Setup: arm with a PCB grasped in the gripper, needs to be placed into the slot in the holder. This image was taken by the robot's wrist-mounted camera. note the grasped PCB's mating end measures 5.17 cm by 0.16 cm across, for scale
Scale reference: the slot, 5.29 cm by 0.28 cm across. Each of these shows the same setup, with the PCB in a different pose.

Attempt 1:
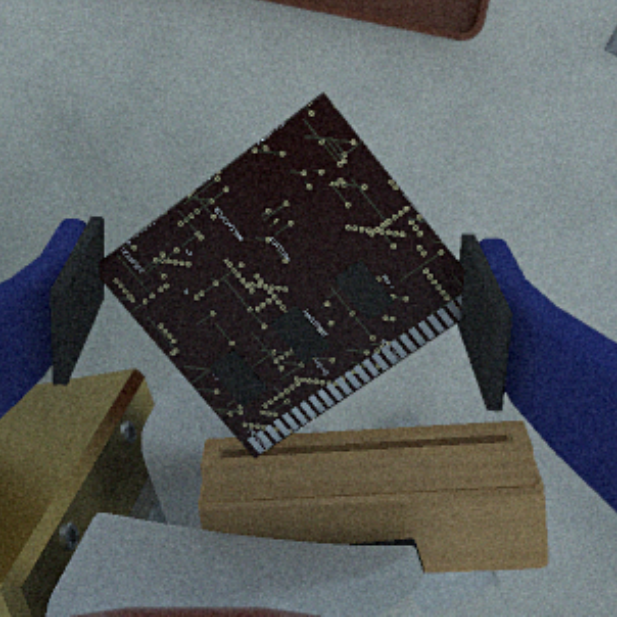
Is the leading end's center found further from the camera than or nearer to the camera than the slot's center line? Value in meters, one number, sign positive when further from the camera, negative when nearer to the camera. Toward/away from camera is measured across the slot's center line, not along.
-0.003
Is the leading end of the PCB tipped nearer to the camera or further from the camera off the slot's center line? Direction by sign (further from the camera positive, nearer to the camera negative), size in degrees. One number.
-1
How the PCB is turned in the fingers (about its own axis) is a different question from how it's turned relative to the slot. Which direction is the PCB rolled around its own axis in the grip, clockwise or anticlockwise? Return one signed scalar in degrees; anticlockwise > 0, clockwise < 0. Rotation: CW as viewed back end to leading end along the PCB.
-1
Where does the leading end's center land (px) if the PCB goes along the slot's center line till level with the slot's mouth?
[376, 453]
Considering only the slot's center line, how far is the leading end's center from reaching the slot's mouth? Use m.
0.015 m

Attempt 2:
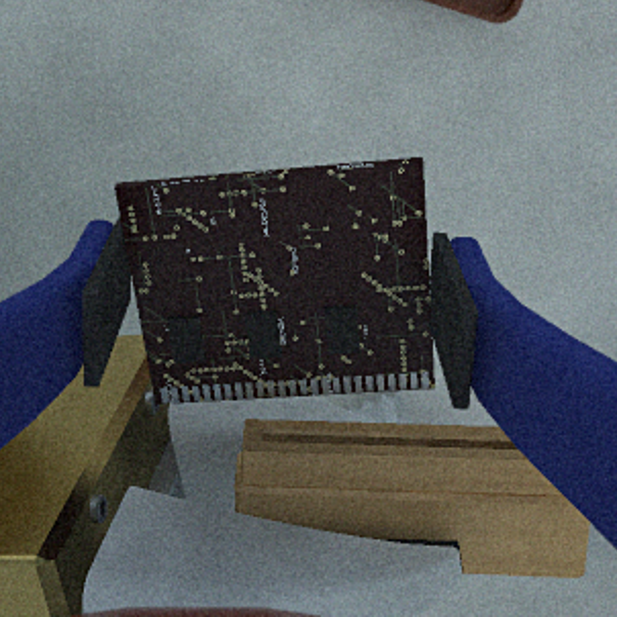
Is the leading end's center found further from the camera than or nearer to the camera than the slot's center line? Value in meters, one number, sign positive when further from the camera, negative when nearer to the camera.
0.004
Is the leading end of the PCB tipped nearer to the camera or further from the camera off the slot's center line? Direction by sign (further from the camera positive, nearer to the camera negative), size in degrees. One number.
7
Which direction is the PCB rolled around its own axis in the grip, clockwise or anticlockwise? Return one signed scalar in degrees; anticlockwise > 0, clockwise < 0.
1
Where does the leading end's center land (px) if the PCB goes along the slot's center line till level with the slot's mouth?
[293, 419]
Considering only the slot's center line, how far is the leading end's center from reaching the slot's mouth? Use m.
0.005 m

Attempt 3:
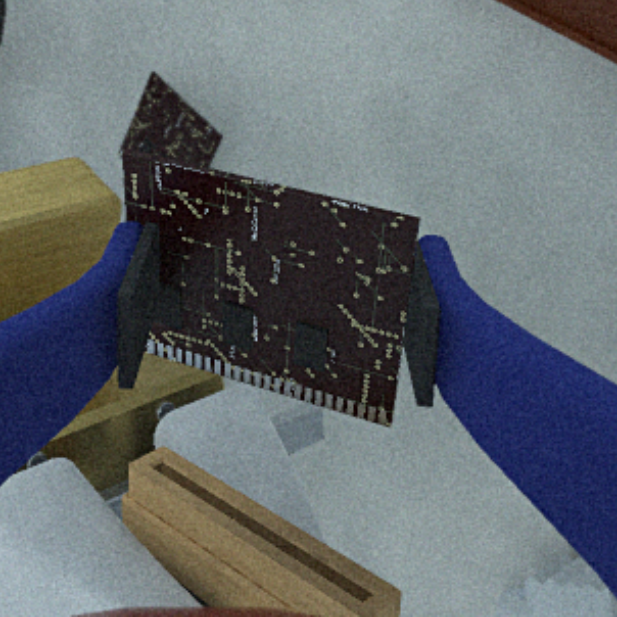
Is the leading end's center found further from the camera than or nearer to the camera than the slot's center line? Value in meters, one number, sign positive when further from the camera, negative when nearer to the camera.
0.010
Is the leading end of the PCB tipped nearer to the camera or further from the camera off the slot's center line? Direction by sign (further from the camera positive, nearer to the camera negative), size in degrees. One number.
16
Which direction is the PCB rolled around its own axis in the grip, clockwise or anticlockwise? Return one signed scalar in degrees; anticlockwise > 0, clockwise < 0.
-18
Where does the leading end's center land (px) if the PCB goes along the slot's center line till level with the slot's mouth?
[255, 489]
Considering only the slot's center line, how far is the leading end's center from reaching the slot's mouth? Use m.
0.023 m

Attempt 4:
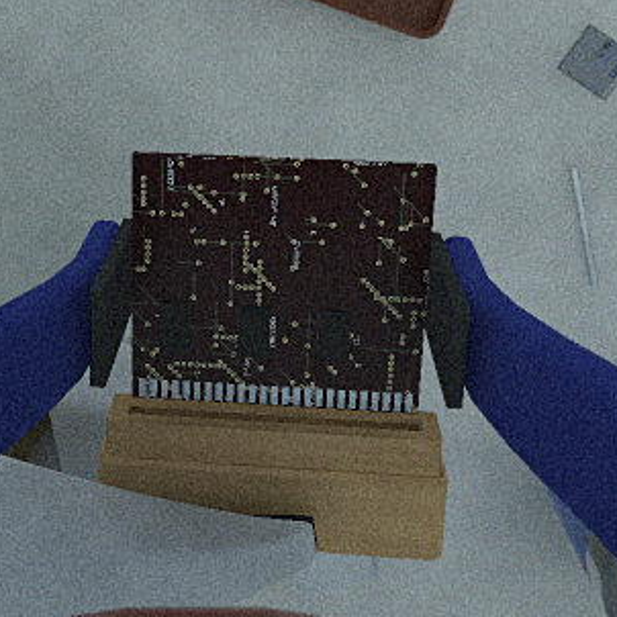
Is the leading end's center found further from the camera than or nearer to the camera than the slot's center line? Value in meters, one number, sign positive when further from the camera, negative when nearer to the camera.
0.000
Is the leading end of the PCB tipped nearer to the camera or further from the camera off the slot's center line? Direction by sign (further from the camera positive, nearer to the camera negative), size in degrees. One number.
0
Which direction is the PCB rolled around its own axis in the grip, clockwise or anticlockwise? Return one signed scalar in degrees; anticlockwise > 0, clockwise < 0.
0
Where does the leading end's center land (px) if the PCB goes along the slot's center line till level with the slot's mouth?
[272, 416]
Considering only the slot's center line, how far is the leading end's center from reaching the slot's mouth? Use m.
0.003 m

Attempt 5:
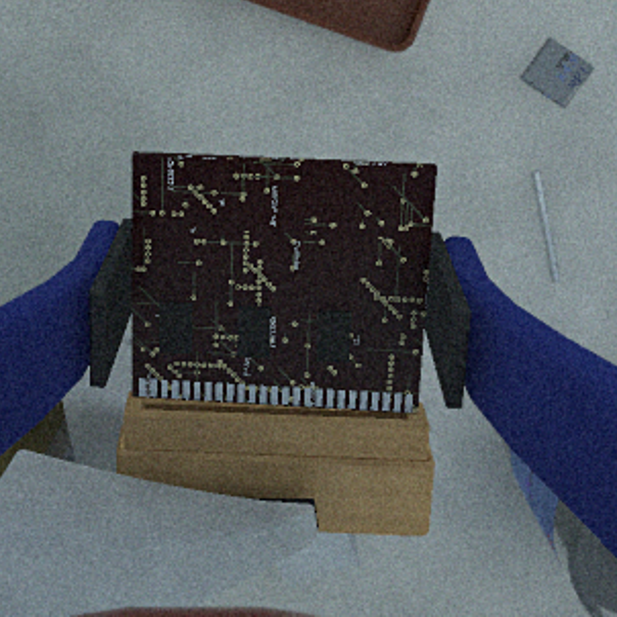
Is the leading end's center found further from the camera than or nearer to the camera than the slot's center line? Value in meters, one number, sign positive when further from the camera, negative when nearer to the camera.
-0.016
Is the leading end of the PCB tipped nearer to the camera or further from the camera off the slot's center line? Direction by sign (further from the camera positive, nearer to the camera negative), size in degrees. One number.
0
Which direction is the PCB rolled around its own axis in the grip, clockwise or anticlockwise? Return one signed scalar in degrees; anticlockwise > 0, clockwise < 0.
0
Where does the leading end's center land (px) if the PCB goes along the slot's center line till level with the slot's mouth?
[271, 455]
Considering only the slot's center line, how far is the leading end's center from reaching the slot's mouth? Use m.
0.011 m

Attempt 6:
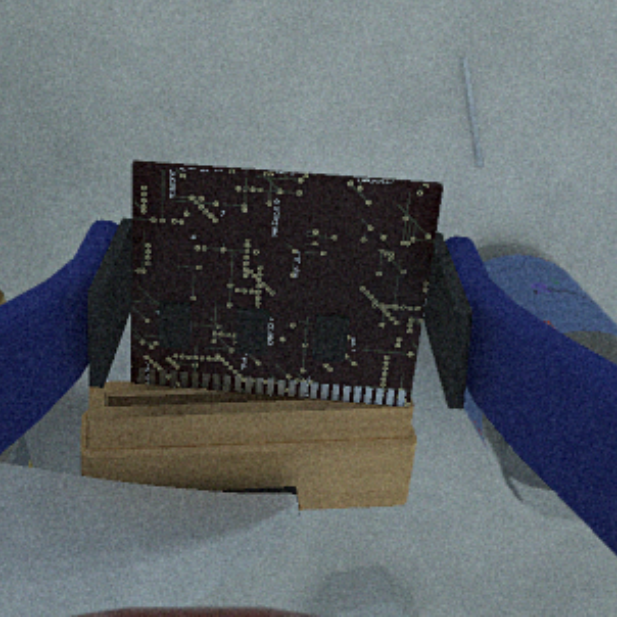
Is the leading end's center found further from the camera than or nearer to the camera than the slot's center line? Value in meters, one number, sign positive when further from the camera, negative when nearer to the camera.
0.001
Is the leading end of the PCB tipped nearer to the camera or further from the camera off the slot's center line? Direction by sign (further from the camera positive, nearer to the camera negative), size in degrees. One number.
0
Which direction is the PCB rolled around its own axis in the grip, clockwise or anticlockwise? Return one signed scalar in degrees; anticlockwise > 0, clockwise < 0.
0
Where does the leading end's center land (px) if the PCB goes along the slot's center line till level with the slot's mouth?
[268, 393]
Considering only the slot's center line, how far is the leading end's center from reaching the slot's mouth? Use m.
0.000 m

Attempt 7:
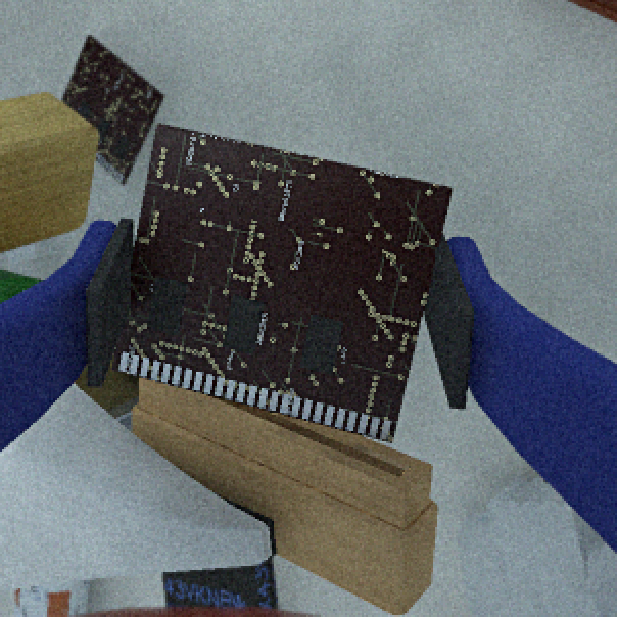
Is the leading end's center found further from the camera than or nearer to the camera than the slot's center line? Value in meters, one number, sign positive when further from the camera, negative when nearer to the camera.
-0.006
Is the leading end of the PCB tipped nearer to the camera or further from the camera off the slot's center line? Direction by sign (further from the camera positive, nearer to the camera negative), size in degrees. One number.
-6
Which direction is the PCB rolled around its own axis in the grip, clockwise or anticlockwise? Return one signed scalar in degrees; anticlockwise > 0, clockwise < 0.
-6
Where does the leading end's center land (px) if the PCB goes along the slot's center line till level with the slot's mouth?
[248, 433]
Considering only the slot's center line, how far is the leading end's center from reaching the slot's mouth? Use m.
0.006 m

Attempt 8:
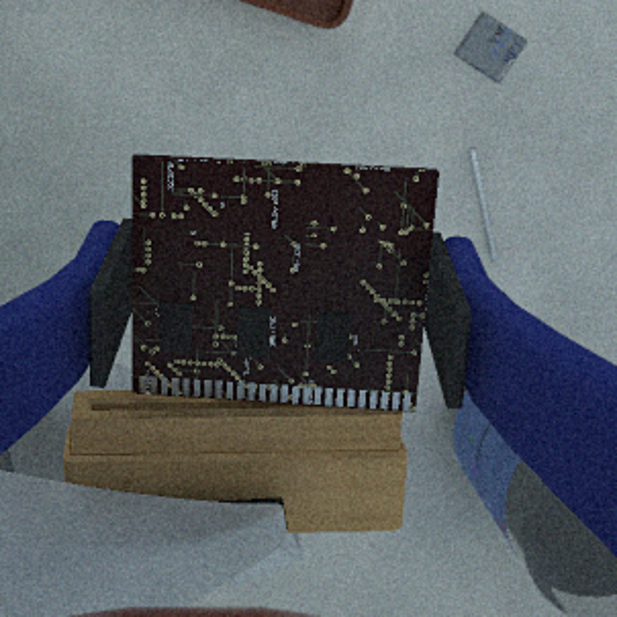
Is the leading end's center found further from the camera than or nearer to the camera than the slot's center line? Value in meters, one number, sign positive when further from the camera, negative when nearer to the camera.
-0.001
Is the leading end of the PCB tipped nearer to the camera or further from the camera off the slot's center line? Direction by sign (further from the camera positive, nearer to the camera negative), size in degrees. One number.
3
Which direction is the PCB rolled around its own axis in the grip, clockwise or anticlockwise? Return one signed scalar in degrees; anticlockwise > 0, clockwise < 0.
0
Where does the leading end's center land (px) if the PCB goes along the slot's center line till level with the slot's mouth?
[272, 406]
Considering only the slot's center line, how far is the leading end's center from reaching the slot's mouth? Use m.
0.001 m
